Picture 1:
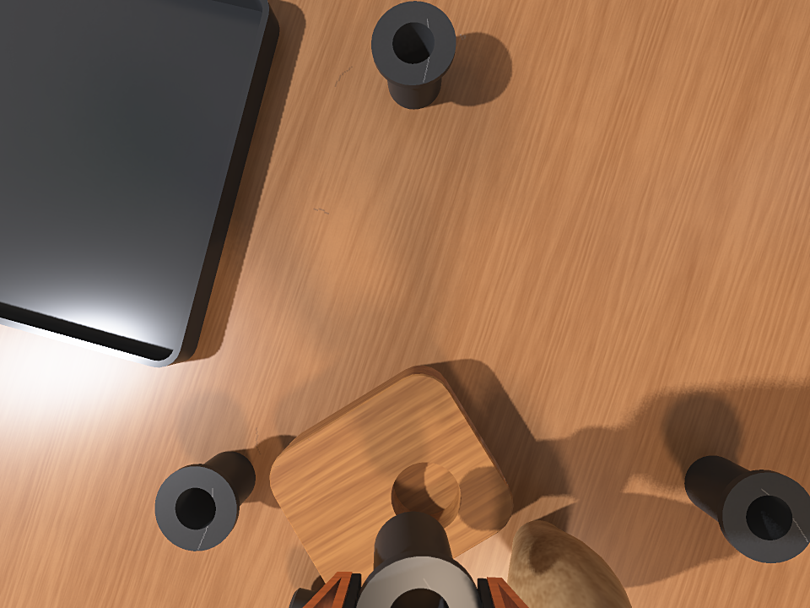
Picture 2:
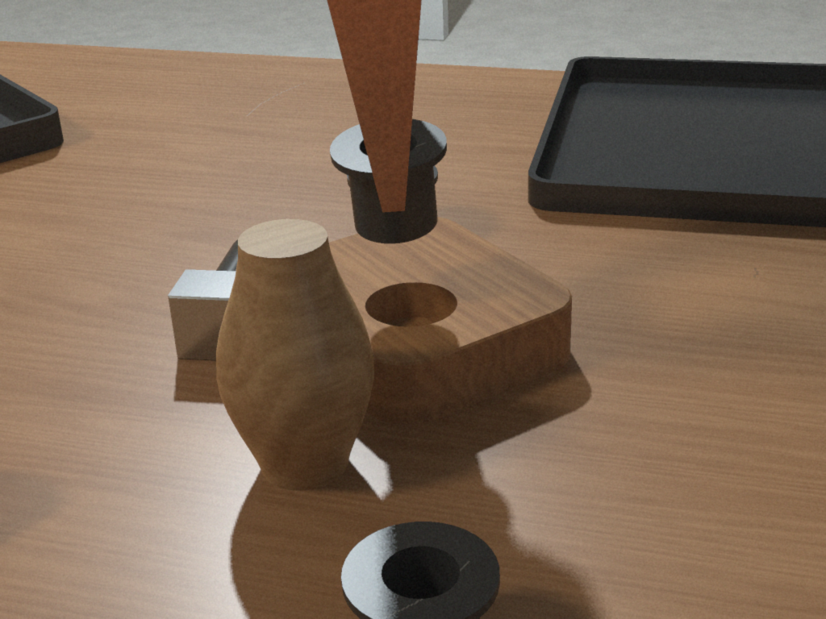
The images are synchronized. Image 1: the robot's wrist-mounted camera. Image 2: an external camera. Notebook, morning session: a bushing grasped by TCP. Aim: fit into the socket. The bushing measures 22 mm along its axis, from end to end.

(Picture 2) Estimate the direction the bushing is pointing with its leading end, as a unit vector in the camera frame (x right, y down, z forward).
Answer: [0.08, 0.82, 0.57]
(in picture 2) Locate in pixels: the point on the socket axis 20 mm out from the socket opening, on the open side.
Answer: (408, 234)
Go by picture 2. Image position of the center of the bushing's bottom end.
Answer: (396, 221)
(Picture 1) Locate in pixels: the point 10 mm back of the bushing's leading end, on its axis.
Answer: (414, 576)
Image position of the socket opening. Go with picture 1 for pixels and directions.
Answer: (426, 497)
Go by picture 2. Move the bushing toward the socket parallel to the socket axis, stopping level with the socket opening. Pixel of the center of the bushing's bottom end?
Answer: (399, 296)
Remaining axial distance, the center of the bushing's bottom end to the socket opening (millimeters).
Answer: 21.6 mm
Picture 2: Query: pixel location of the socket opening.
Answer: (411, 303)
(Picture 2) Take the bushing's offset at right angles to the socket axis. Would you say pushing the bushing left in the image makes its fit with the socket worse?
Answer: Yes
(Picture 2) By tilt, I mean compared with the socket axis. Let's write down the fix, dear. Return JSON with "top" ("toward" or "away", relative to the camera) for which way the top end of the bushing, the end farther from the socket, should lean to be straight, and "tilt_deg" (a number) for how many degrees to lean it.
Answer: {"top": "away", "tilt_deg": 6}
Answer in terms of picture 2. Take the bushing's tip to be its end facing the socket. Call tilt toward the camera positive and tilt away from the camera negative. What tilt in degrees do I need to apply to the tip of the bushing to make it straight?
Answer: +6°
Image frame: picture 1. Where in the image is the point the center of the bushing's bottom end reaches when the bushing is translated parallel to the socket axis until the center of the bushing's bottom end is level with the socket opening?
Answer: (413, 505)
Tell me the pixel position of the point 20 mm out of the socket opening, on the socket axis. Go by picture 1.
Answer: (427, 534)
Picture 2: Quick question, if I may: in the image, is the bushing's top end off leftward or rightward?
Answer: It is off 3° leftward.
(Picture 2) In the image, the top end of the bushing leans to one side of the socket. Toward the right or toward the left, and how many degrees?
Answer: Toward the left, 3°
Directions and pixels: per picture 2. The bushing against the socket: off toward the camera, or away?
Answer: away
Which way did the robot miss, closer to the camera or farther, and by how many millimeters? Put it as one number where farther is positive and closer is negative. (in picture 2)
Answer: +4.3 mm
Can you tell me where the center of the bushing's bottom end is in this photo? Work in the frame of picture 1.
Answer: (411, 548)
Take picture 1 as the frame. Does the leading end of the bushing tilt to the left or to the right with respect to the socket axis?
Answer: Left
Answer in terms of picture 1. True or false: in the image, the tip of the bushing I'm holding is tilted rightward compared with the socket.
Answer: False
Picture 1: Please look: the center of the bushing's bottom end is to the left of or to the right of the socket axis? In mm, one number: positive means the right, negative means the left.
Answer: -4.3
